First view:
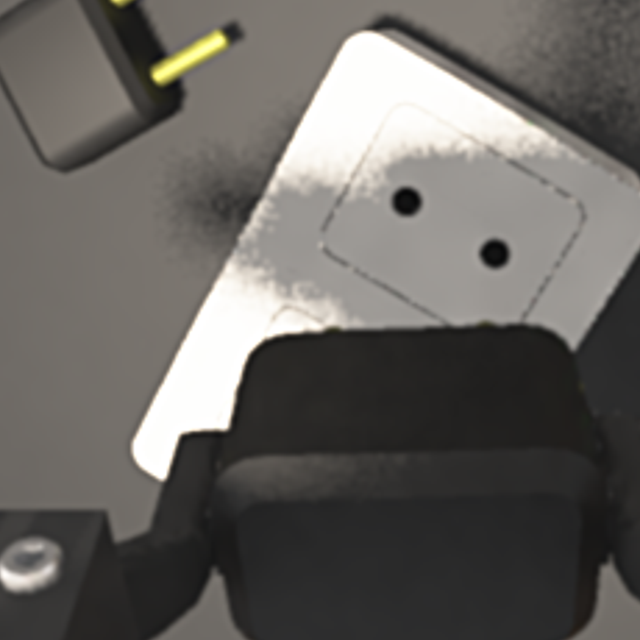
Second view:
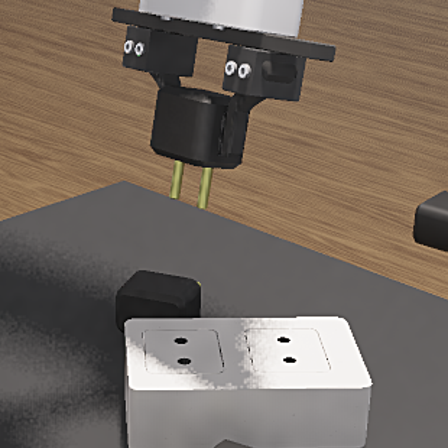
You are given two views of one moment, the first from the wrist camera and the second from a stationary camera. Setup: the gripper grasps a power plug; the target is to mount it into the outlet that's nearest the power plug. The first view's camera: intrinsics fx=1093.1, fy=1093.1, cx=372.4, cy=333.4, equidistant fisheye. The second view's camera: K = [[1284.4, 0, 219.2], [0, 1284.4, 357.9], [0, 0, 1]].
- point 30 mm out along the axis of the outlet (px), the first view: (436, 264)
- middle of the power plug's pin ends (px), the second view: (187, 203)
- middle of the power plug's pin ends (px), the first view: (409, 336)
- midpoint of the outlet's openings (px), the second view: (182, 350)
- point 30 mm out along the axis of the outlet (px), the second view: (184, 287)
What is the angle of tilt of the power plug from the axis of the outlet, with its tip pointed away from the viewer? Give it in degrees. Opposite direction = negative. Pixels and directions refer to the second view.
-13
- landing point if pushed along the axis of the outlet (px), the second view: (183, 350)
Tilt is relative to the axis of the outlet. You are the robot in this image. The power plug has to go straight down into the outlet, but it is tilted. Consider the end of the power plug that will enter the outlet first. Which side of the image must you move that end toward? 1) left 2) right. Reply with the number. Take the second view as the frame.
2
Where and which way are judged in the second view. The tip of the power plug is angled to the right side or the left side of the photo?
It is angled to the left side.
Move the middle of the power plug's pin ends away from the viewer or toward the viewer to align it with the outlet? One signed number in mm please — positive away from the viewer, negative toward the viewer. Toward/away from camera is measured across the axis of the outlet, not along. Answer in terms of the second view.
-0.3
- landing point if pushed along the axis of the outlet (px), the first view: (451, 229)
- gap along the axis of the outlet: 67.8 mm
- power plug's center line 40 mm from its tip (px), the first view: (410, 545)
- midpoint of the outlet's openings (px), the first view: (450, 227)
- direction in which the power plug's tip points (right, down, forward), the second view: [-0.16, 0.95, 0.25]
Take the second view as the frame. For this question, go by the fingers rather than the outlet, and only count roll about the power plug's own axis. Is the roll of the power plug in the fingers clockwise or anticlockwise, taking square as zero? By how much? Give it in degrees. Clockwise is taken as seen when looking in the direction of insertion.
0°
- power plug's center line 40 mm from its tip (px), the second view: (202, 104)
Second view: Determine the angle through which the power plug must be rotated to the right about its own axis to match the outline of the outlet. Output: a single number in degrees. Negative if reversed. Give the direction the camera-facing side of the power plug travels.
-31
